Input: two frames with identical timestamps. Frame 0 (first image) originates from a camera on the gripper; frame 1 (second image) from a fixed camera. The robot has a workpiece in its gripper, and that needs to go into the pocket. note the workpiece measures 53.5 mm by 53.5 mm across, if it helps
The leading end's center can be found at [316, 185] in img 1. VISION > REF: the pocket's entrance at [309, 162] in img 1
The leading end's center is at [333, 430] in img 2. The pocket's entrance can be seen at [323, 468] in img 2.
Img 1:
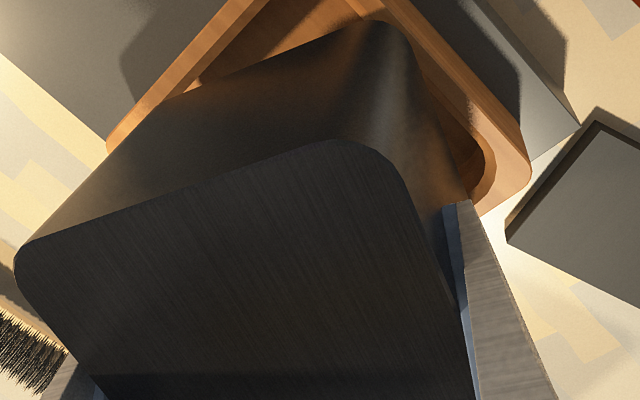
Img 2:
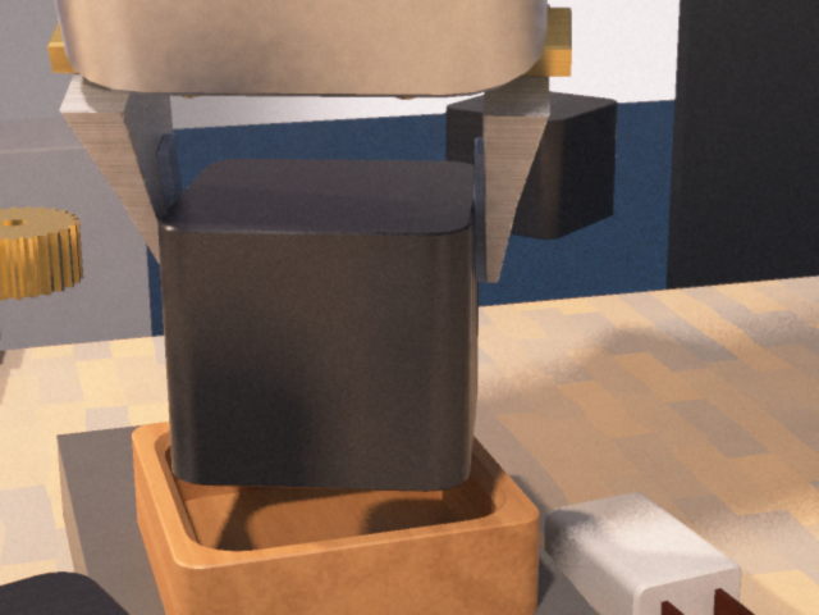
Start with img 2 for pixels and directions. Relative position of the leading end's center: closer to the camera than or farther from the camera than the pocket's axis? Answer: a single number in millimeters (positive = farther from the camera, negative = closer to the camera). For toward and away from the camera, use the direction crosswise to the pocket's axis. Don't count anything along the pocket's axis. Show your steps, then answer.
Img 2: leading end at [333, 430], pocket at [323, 468]
Img 1: leading end at [316, 185], pocket at [309, 162]
Let g be the gap along the axis, d the offset away from img 2's camera, and s the offset to the right in img 2
s ≈ 2.1 mm
In img 2 it looks 7.1 mm out along the axis: 0.91 g + 0.41 d = 7.1
In img 1 it looks 4.0 mm out along the axis: 0.49 g - 0.57 d - 0.66 s = 4.0
Solving: g = 8.7 mm, d = -2.0 mm
Final answer: -2.0

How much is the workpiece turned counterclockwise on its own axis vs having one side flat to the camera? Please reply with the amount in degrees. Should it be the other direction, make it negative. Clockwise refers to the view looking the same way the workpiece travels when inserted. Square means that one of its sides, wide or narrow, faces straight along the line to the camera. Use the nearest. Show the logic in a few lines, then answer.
Across its leading end, its midline runs from [195, 427] to [473, 434]
Square to the camera, that would run from [192, 434] to [473, 426]
So it's rolled about 8° clockwise
Final answer: -8

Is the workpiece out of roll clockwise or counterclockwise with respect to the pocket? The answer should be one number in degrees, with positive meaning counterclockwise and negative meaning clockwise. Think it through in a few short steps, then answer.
Across its leading end, its midline runs from [195, 427] to [473, 434]
Matched to the pocket, that would run from [194, 447] to [466, 414]
So it's rolled about 21° clockwise
Final answer: -21

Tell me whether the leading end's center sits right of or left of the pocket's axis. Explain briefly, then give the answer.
Leading end at [333, 430], pocket at [323, 468]
Gap along the axis ≈ 8.7 mm
Pushed straight in, it lands at [334, 472]
Its miss has a component of 10.9 px right
Scale that way ≈ 5.19 px/mm
Offset = 10.9 / 5.19 = 2.1 mm
Final answer: right
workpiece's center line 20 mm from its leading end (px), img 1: [298, 245]
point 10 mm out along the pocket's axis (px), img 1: [300, 185]
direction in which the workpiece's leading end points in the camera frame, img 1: [0.15, -0.52, 0.84]
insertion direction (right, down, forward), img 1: [0.15, -0.52, 0.84]
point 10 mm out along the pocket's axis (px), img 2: [322, 420]
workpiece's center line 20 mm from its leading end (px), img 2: [331, 331]
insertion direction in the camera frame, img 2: [0.01, 0.95, 0.31]
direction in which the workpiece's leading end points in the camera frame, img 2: [0.01, 0.95, 0.31]
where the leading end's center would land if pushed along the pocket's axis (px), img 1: [322, 165]
